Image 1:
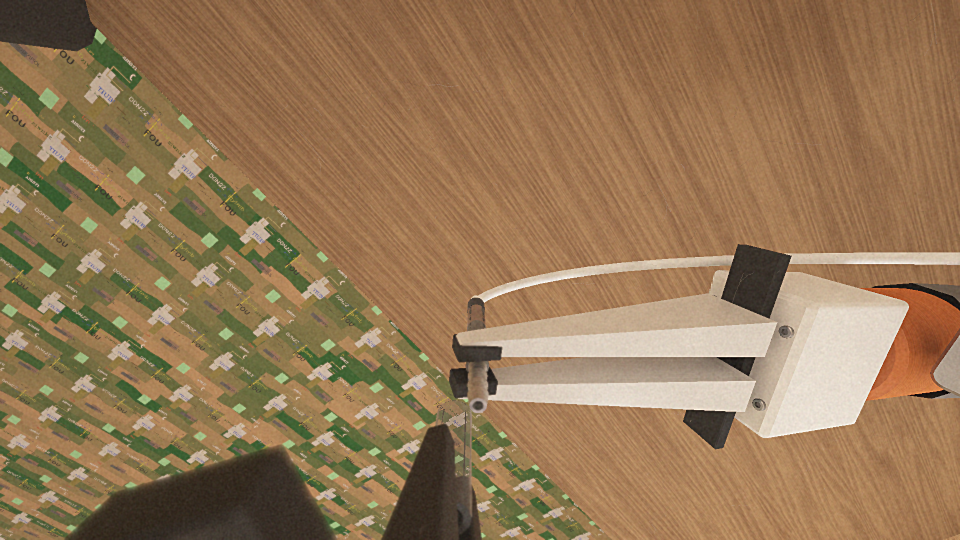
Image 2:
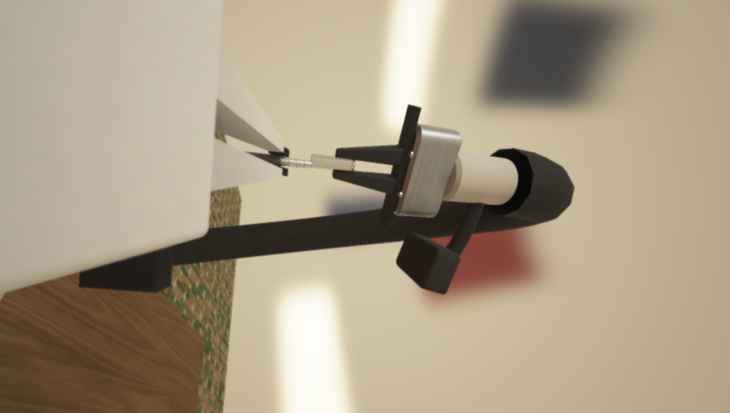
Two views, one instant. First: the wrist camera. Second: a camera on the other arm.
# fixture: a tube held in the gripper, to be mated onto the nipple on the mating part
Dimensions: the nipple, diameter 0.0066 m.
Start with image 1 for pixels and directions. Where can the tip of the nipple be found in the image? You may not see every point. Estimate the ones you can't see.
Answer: [478, 405]
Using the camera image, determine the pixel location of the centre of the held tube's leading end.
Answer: [454, 414]
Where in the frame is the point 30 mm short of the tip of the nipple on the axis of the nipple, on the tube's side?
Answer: [480, 495]
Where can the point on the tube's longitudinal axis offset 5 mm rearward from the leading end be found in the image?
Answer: [453, 426]
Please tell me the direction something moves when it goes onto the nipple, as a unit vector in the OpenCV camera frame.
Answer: [-0.02, -0.28, 0.96]
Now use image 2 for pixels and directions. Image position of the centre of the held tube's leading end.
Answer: [310, 160]
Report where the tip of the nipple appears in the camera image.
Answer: [311, 164]
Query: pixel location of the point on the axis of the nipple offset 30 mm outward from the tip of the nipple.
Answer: [351, 169]
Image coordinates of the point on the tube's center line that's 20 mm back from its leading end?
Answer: [337, 163]
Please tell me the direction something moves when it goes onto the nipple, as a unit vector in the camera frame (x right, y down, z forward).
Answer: [-0.96, -0.07, -0.28]
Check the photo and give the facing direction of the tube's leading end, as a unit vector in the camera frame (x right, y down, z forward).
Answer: [-0.96, -0.07, -0.28]
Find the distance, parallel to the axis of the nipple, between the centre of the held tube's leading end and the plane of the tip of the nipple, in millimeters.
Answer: 0.1 mm
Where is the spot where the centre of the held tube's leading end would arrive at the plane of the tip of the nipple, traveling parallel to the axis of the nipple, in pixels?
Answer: [310, 160]
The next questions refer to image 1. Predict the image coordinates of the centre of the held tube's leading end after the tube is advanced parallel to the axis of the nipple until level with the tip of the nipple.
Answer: [454, 414]
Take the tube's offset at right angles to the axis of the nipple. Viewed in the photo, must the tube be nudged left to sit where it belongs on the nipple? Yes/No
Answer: No
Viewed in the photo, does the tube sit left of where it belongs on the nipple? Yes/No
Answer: Yes
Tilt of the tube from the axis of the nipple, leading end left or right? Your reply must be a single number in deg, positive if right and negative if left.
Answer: 0
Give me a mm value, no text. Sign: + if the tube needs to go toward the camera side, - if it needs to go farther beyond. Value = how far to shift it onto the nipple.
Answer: 3.1
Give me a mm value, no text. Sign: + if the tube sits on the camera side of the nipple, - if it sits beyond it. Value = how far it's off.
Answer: -3.1
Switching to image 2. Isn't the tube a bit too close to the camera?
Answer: No
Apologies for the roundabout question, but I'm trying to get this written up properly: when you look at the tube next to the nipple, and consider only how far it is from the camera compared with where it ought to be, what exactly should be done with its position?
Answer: Move it closer to the camera
